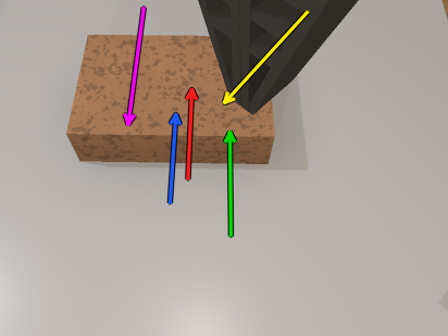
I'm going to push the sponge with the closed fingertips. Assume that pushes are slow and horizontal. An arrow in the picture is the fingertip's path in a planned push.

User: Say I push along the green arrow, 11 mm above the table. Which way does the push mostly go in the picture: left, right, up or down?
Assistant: up

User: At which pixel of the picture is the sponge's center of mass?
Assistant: (175, 97)

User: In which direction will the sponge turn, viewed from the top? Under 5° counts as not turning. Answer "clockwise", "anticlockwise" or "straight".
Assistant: anticlockwise
